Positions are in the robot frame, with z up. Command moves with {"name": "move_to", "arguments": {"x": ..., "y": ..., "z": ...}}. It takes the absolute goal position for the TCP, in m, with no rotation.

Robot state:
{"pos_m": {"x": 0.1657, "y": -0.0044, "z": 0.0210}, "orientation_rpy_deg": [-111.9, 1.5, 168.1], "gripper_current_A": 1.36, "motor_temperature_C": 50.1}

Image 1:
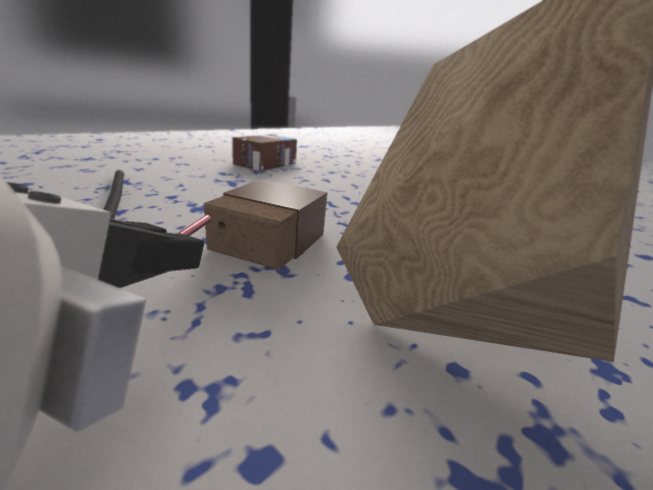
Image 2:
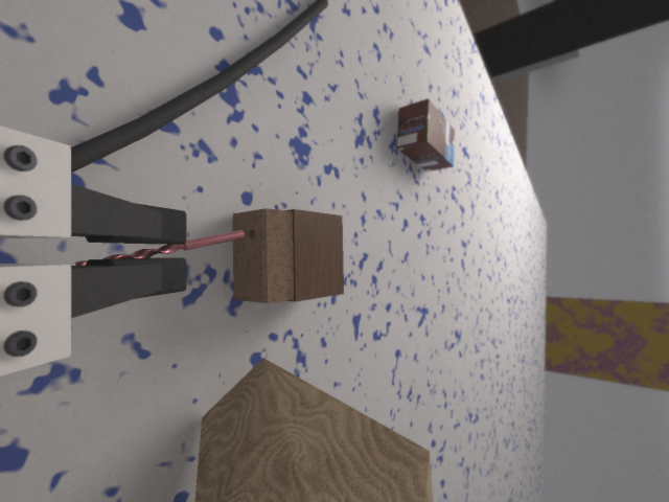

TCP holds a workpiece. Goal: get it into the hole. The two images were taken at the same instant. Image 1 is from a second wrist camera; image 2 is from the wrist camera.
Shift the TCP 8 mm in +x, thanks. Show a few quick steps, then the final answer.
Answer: Now at {"x": 0.1657, "y": -0.0044, "z": 0.0210}
Move by {"x": 0.0080, "y": 0.0000, "z": 0.0000}
x: 0.1657 + 0.0080 = 0.1737
y: -0.0044 + 0.0000 = -0.0044
z: 0.0210 + 0.0000 = 0.0210
So: {"name": "move_to", "arguments": {"x": 0.1737, "y": -0.0044, "z": 0.0210}}
